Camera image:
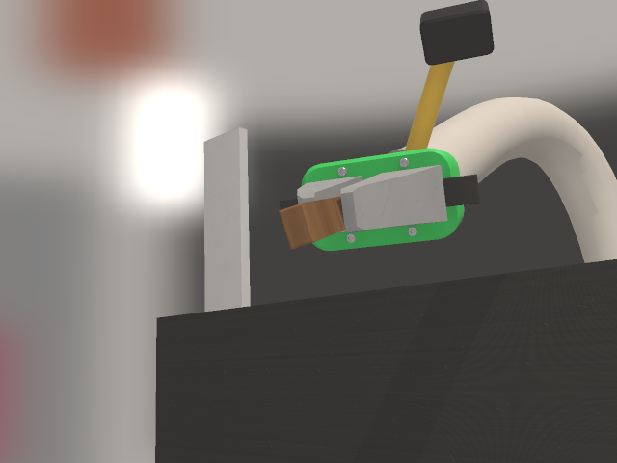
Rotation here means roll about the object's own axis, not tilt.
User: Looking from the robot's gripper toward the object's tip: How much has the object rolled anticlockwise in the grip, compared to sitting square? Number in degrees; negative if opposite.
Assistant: -11

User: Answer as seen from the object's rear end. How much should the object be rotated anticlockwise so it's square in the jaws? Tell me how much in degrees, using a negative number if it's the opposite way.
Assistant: 11

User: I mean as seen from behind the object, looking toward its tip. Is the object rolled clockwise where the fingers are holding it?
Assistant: yes
